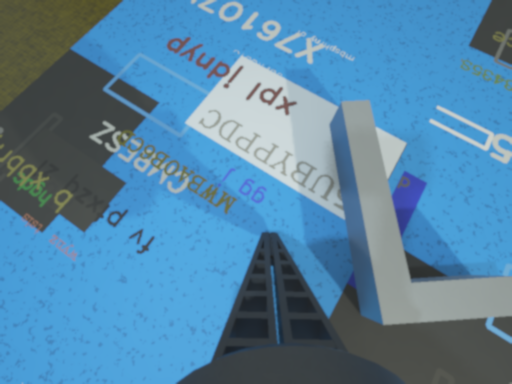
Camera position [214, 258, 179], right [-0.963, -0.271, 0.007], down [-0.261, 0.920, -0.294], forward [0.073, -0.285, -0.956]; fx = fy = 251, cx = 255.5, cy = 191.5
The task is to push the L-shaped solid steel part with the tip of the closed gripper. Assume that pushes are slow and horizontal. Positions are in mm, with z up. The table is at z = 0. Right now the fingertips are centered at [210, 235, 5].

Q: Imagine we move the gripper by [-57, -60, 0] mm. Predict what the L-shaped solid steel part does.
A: It slides, and turns clockwise by about 20° (seen from above).

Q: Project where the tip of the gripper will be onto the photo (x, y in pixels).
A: [364, 179]

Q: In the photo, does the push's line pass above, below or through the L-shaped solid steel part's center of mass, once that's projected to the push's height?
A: Above it
